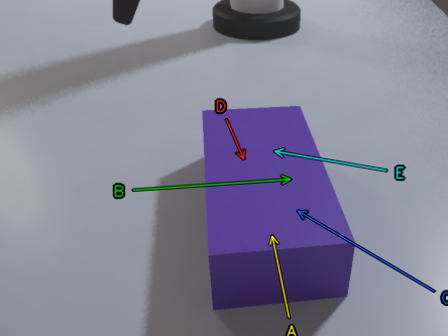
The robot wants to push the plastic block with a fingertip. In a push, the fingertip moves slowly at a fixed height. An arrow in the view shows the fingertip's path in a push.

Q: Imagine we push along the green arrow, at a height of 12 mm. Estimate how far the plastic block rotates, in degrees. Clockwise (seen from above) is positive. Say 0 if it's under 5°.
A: 35
